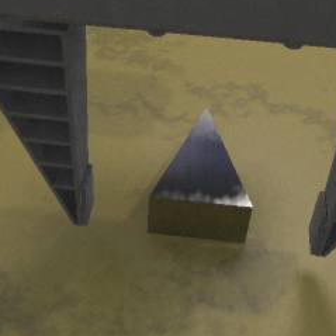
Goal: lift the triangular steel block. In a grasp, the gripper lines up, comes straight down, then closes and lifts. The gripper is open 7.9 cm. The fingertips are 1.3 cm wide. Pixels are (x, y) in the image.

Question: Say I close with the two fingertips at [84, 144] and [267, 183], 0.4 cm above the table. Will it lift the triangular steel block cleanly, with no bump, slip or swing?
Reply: Yes.
